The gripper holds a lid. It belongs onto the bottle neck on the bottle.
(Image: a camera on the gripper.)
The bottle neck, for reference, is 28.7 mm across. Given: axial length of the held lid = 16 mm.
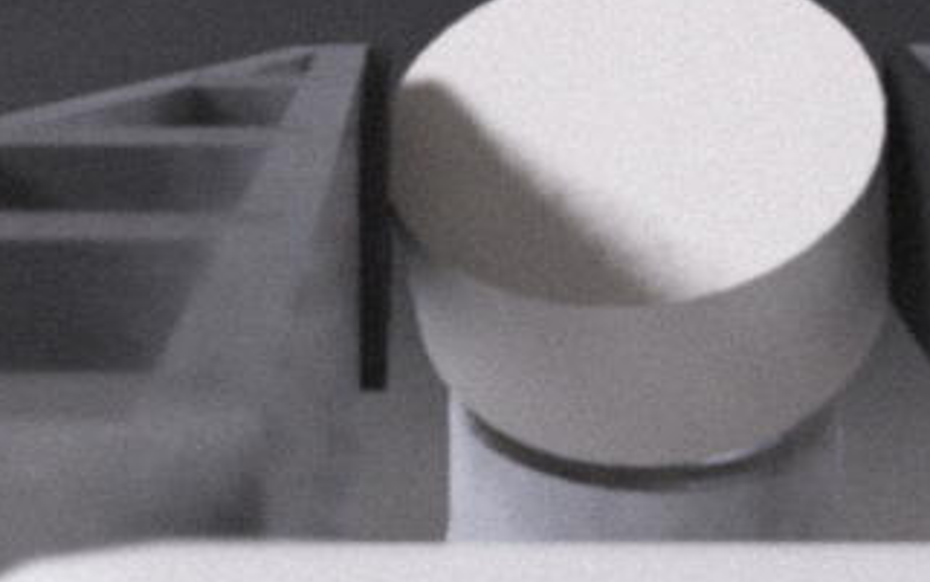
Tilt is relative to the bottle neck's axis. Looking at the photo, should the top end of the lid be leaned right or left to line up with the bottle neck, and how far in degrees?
Right, 7°

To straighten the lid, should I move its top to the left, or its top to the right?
Top to the right

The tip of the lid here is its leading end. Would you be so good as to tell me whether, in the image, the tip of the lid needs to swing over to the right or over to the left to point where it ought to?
It needs to swing 7° over to the left.

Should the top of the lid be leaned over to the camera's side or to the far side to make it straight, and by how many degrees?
To the far side, 24 degrees.

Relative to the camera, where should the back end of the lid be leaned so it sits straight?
Away from the camera

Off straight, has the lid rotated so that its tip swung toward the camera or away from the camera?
Away from the camera
